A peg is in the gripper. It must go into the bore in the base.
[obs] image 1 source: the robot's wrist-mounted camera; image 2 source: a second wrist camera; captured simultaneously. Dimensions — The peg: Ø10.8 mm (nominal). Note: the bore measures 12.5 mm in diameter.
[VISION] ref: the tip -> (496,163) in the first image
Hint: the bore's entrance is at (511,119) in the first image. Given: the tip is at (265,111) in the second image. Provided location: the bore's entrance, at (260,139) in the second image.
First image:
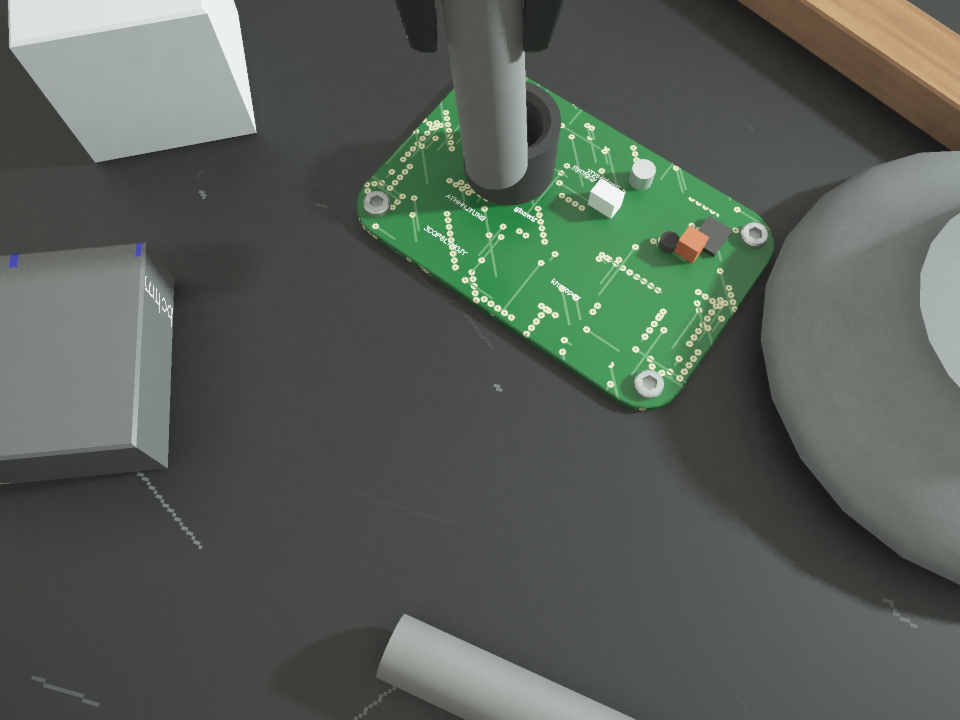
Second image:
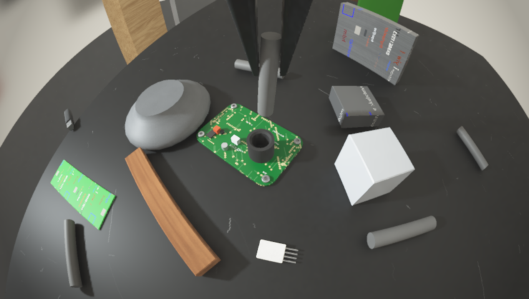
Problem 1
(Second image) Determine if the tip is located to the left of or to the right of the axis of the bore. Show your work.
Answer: Tip at (265,111), bore at (260,139)
Gap along the axis ≈ 10.2 mm
Pushed straight in, it lands at (265,121)
Its miss has a component of 5.8 px right
Scale that way ≈ 1.44 px/mm
Offset = 5.8 / 1.44 = 4.0 mm
So: right

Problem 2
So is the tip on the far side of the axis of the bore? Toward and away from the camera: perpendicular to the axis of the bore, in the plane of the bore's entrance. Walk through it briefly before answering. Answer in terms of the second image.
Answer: The second image: tip at (265,111), bore at (260,139)
The first image: tip at (496,163), bore at (511,119)
Let g be the gap along the axis, d the offset away from the second image's camera, and s the offset to the right in the second image
s ≈ 4.0 mm
In the second image it looks 19.3 mm out along the axis: 0.61 g + 0.79 d - 0.02 s = 19.3
In the first image it looks -7.3 mm out along the axis: 0.61 g - 0.79 d - 0.09 s = -7.3
Solving: g = 10.2 mm, d = 16.7 mm
So: yes
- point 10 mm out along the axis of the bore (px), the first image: (513,84)
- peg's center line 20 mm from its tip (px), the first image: (489,85)
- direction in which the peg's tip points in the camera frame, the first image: [0.07, 0.37, 0.93]
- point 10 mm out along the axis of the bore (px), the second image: (259,129)
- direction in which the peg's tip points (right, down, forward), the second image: [-0.07, 0.56, 0.82]
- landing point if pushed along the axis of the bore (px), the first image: (495,195)
